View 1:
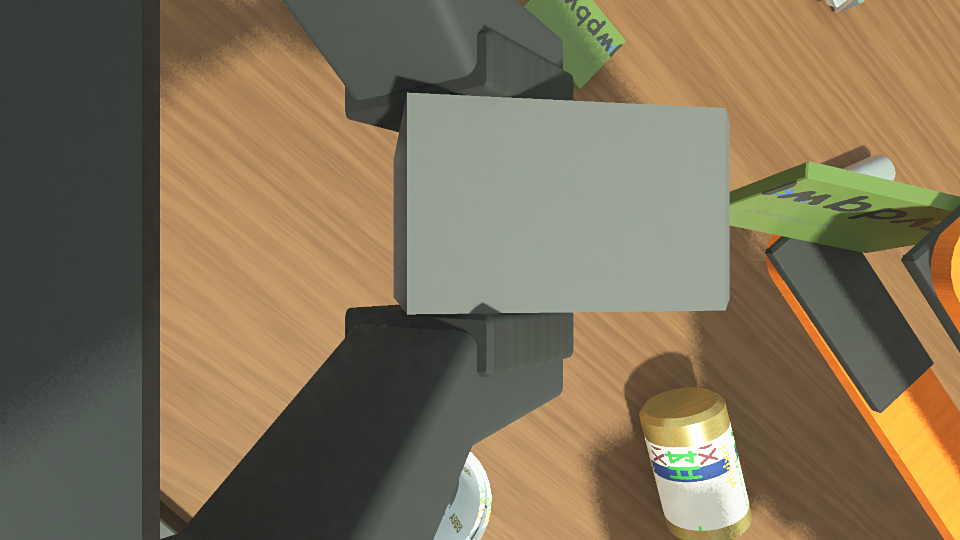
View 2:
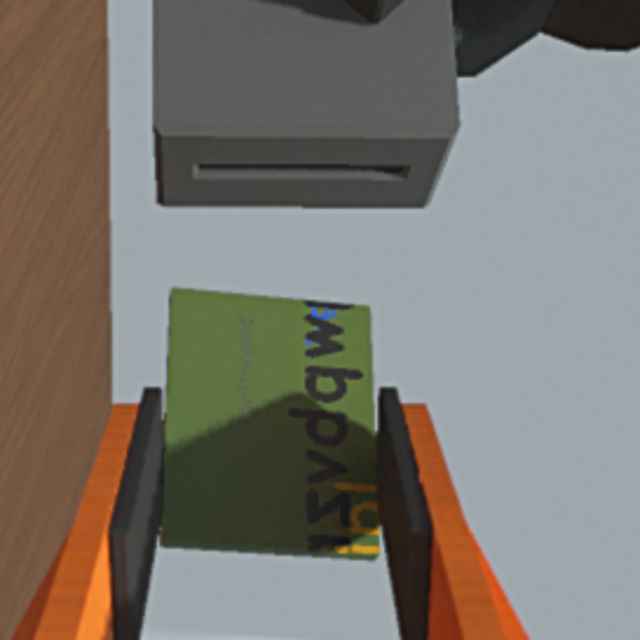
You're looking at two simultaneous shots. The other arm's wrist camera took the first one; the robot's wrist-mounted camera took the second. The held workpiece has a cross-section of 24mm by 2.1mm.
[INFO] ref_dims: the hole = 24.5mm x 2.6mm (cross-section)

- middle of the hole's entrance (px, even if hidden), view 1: (656, 227)
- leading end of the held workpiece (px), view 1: (742, 193)
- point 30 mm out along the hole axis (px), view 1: (865, 230)
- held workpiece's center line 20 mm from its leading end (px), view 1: (865, 220)
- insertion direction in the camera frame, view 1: [-0.99, 0.00, -0.17]
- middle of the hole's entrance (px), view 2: (301, 172)
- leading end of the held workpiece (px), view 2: (270, 300)
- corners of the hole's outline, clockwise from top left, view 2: (198, 166), (405, 167), (401, 177), (198, 176)
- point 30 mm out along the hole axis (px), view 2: (310, 412)
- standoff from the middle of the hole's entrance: 14 mm
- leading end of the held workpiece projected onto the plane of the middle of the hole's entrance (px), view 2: (267, 191)
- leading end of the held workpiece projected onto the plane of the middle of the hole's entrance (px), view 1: (643, 190)

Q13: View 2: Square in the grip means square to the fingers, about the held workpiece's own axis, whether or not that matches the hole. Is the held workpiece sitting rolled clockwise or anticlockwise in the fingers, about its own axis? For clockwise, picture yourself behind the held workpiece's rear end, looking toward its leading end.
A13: clockwise

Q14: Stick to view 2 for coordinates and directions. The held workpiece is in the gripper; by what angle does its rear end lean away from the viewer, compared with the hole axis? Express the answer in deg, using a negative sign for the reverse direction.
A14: -10

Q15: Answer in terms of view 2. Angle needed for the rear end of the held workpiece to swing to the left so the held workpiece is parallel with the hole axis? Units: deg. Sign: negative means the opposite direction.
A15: -1

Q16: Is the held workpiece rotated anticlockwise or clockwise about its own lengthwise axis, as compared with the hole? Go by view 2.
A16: clockwise

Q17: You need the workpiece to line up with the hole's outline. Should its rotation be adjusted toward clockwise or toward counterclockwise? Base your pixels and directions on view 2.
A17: It should be adjusted toward counterclockwise.

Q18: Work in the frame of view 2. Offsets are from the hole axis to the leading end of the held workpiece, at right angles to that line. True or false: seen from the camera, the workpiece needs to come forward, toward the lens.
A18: True

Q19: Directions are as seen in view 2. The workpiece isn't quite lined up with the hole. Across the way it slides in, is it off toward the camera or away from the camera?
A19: away

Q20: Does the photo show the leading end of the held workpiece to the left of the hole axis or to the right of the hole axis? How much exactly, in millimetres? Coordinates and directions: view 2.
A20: left, 4 mm

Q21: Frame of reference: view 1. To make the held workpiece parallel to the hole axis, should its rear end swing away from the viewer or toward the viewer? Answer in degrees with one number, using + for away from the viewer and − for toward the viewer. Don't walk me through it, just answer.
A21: -1
